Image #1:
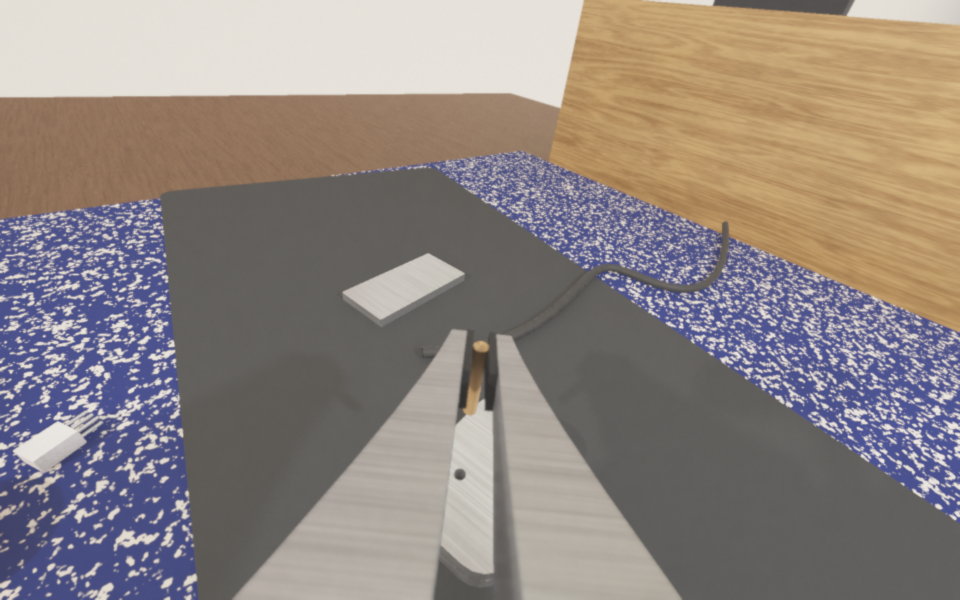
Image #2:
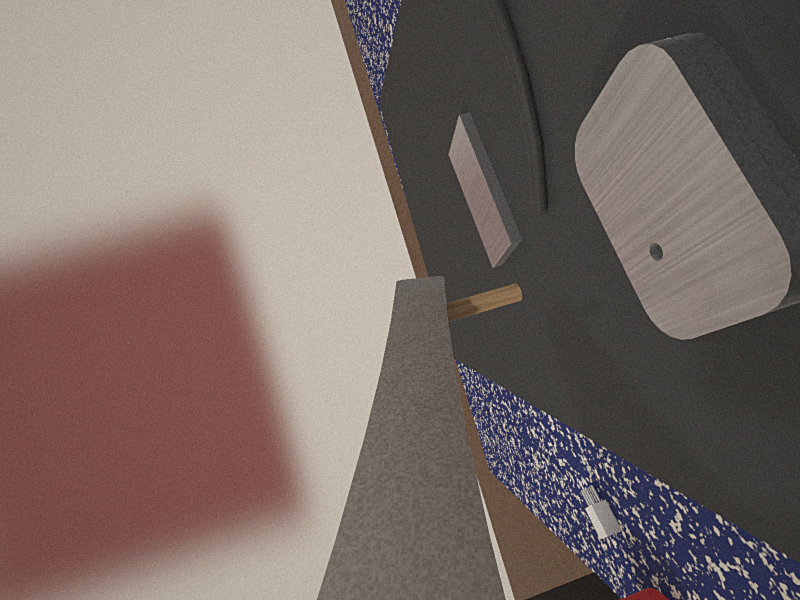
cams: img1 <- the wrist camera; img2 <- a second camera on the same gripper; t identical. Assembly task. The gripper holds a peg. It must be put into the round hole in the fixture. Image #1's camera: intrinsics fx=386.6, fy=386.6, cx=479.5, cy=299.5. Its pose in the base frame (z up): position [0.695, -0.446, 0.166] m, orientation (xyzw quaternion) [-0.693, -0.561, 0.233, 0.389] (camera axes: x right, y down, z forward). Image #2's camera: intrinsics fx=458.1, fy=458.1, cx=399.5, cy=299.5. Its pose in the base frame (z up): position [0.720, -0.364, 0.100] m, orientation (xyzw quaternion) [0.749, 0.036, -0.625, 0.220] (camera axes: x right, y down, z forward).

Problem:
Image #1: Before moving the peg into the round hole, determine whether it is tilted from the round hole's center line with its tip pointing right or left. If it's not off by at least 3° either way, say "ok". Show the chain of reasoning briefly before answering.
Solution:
Tip at (469, 409)
30 mm back along its center line: (480, 348)
If it were straight, that would be at (479, 348)
The difference has a component of 1.4 px right
At about 3.25 px/mm, that's 1.4 / 3.25 = 0.4 mm
Its rear end leans asin(0.4 / 30) = 1° that way, so its tip points left
So: ok
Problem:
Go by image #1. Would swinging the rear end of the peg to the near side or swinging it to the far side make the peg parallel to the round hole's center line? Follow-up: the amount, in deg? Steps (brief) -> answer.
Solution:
If it were straight, the peg would be seen about 38° from end-on
It's seen about 38° from end-on
Its rear end leans 38 - 38 = 0°
So: 0°
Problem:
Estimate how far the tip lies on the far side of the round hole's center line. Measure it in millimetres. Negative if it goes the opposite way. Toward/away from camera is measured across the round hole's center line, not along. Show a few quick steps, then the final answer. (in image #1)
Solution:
Image #1: tip at (469, 409), round hole at (459, 474)
Image #2: tip at (517, 292), round hole at (656, 252)
Let g be the gap along the axis, d the offset away from image #1's camera, and s the offset to the right in image #1
s ≈ 0.0 mm
In image #1 it looks 21.1 mm out along the axis: 0.49 g + 0.87 d = 21.1
In image #2 it looks 33.5 mm out along the axis: 0.8 g + 0.4 d - 0.44 s = 33.5
Solving: g = 41.4 mm, d = 0.9 mm
So: 0.9
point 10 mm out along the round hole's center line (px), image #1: (461, 460)
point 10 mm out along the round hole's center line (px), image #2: (623, 261)
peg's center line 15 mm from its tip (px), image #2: (465, 307)
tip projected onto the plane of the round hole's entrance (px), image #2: (653, 250)
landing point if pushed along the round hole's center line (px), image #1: (460, 472)
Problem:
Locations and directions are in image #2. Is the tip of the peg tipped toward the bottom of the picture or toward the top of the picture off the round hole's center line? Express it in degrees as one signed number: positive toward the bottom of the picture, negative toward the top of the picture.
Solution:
1
